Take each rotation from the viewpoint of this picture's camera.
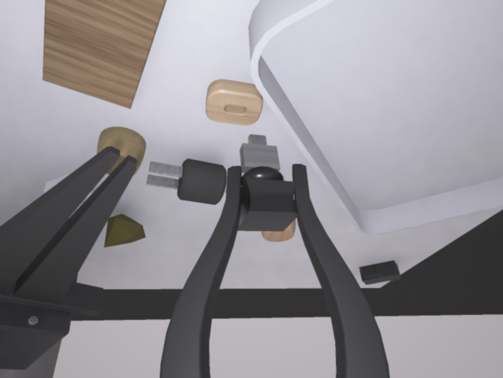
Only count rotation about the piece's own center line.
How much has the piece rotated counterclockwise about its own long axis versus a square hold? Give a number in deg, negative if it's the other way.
-19.5

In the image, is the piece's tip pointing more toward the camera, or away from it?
away
